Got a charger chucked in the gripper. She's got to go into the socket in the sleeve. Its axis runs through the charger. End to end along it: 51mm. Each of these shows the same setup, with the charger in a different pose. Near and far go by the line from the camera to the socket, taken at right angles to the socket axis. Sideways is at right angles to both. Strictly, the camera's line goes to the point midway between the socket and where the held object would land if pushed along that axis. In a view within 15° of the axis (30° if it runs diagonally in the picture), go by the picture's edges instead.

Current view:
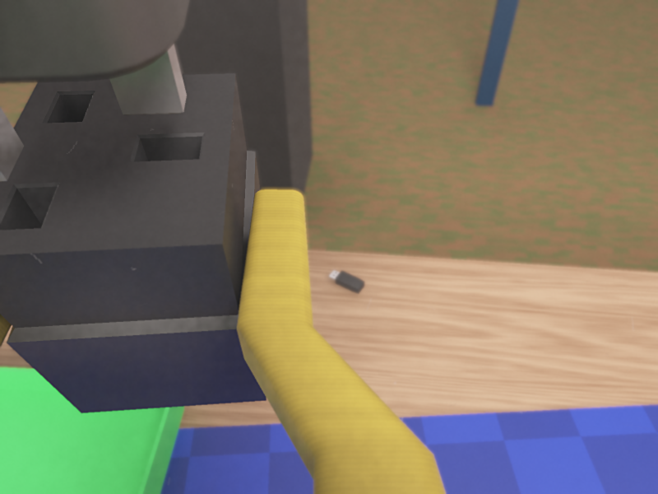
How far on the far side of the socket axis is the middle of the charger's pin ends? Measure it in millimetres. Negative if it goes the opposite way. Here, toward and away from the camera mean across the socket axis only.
0.0

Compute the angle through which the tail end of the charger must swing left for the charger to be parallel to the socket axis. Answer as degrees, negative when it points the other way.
0

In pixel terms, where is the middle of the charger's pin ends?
(100, 109)

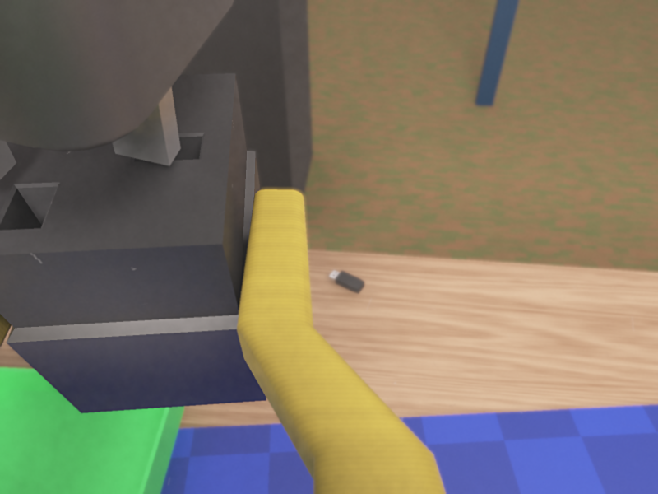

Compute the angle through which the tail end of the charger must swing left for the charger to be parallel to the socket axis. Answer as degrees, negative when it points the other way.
5

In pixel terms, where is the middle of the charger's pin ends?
(99, 142)

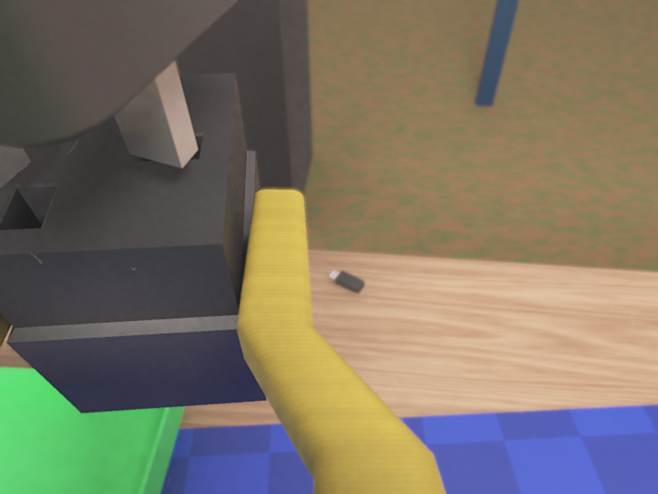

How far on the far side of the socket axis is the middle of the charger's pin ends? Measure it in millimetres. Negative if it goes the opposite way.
-4.1

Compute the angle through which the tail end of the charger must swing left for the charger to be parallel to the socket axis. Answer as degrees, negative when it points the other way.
0

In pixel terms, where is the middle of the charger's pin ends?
(117, 141)

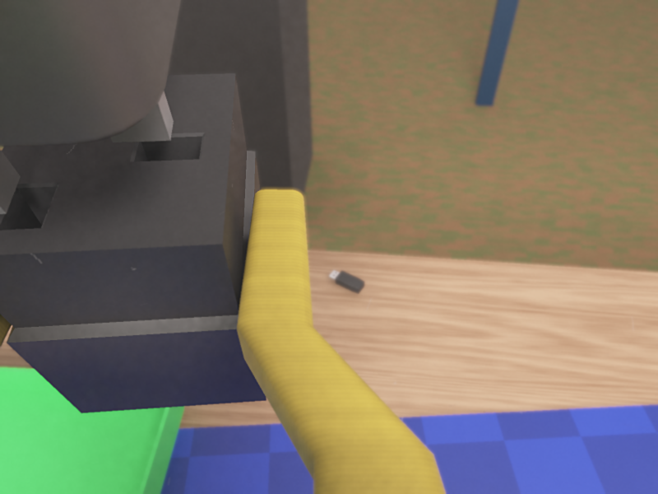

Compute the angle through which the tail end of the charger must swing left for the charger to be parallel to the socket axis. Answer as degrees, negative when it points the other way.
-2

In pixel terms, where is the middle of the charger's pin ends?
(91, 136)

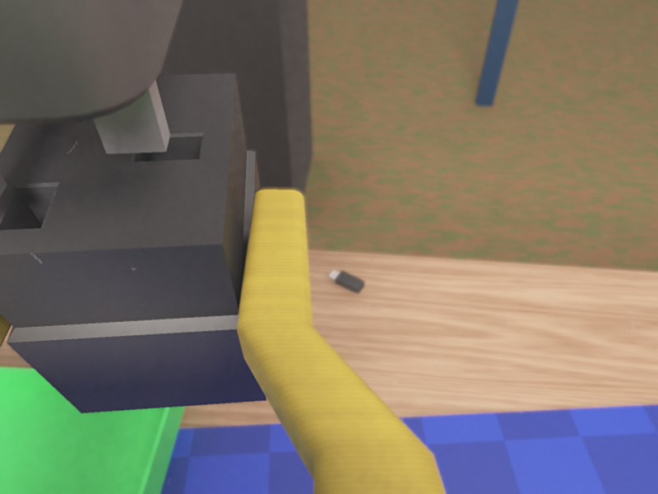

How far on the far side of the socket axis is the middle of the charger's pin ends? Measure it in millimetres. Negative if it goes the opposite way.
-1.2

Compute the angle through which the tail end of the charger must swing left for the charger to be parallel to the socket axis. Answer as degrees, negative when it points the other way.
2

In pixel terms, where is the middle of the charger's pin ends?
(85, 149)

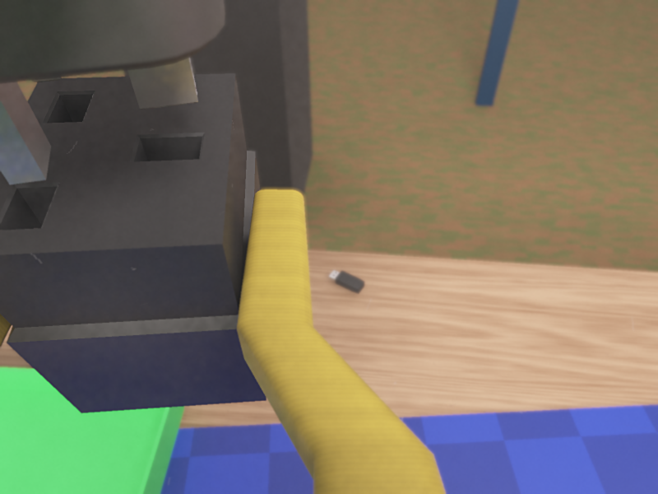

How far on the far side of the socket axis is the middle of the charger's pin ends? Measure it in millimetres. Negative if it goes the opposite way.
1.4

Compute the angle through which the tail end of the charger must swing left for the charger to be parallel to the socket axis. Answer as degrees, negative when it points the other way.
1

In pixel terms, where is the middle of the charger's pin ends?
(114, 106)

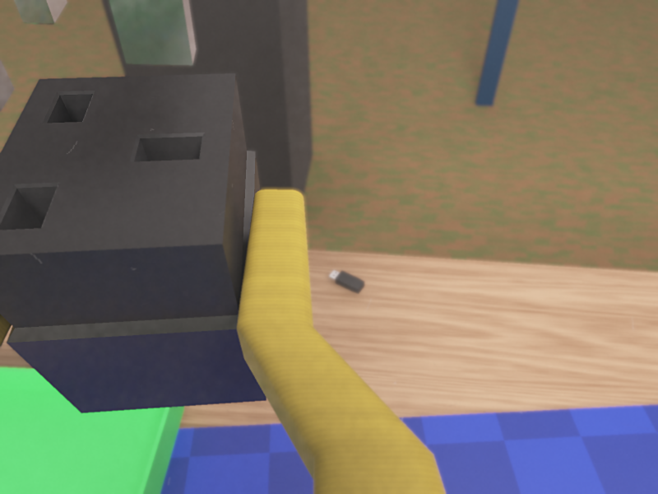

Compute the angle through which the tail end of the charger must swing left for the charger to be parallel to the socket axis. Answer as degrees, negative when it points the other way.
3

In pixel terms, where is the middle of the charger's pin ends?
(101, 58)

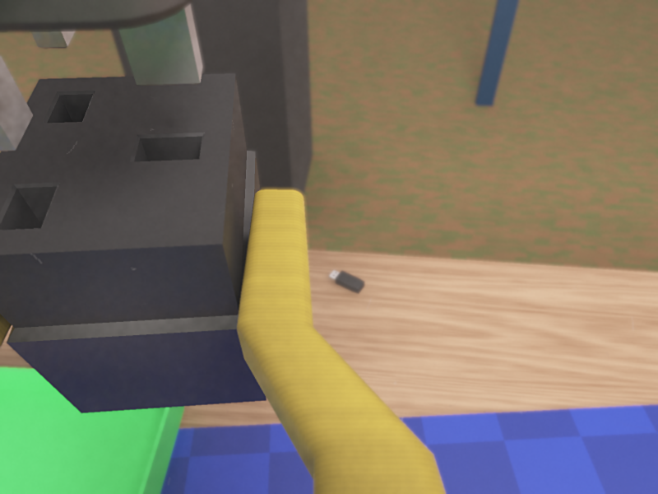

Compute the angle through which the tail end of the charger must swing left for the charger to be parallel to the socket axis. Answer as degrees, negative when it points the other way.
0

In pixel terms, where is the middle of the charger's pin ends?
(112, 80)
